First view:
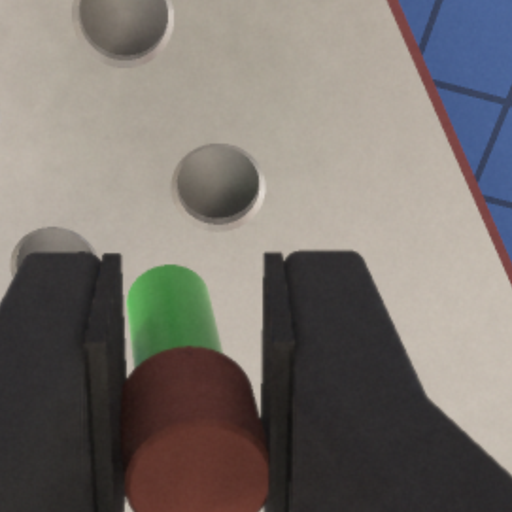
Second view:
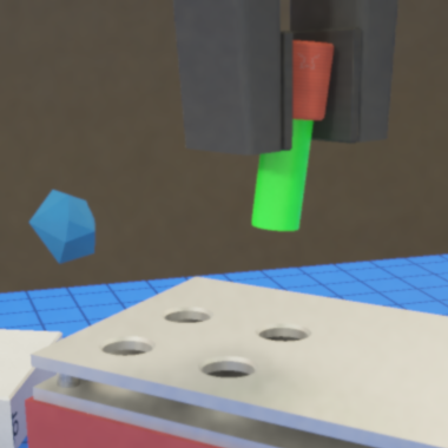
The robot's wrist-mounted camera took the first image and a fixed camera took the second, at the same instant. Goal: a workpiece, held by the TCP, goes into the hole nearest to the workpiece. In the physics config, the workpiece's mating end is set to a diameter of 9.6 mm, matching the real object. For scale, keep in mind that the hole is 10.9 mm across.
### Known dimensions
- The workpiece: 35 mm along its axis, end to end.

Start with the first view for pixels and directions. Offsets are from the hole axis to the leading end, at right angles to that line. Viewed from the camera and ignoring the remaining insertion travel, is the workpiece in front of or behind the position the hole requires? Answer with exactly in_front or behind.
behind

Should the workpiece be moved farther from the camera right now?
No

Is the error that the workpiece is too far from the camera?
Yes

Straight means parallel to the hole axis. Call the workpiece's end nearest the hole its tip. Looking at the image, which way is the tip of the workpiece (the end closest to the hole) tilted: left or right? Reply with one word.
left

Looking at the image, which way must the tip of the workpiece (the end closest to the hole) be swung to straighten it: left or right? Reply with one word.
right

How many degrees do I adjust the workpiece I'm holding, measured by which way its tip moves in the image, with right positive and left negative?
6°

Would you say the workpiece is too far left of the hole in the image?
Yes
